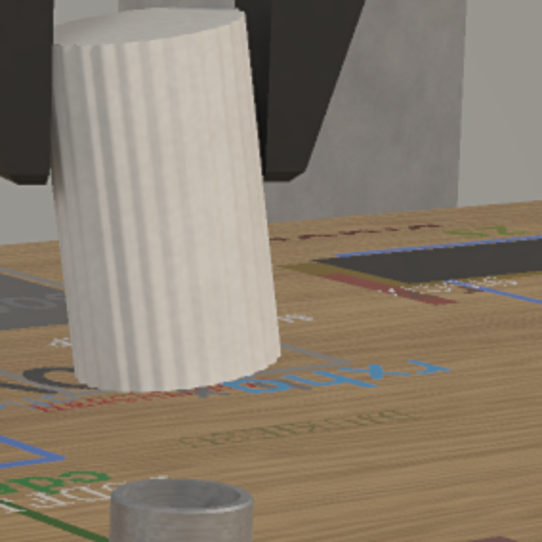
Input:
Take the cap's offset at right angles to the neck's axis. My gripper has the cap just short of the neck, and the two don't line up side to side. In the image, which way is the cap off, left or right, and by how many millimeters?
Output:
Left, 0.7 mm
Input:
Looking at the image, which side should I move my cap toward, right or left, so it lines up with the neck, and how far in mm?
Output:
Right, 0.7 mm
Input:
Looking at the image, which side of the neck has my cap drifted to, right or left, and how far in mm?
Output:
Left, 0.7 mm
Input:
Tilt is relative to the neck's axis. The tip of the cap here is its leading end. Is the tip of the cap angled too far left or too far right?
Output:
Too far right
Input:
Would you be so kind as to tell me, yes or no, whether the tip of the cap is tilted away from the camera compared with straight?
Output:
Yes
